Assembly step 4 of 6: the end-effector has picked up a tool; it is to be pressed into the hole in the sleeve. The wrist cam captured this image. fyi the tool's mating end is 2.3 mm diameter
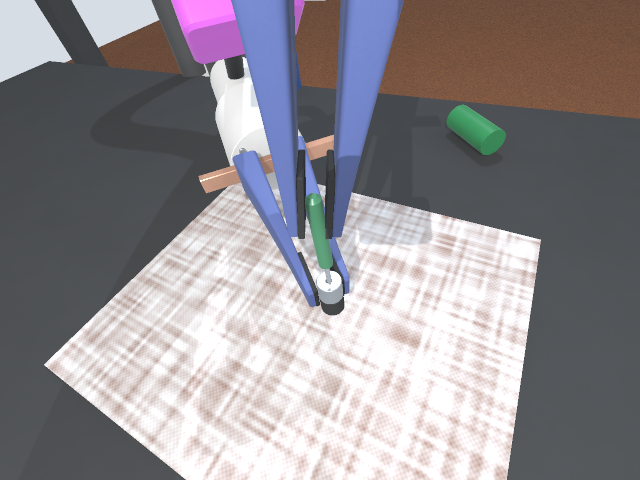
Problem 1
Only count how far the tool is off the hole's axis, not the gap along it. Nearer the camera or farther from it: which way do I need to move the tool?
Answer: Farther from it.

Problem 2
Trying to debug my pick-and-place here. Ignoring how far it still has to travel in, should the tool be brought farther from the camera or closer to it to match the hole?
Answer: Farther
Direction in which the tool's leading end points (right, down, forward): [0.14, 0.67, 0.73]
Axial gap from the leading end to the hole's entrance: 1 mm
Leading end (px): (330, 285)
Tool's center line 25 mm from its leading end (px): (323, 251)
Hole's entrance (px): (328, 280)
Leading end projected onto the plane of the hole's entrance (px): (330, 286)
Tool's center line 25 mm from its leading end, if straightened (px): (324, 251)

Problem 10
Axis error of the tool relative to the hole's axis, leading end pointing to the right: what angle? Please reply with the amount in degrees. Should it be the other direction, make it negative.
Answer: 1
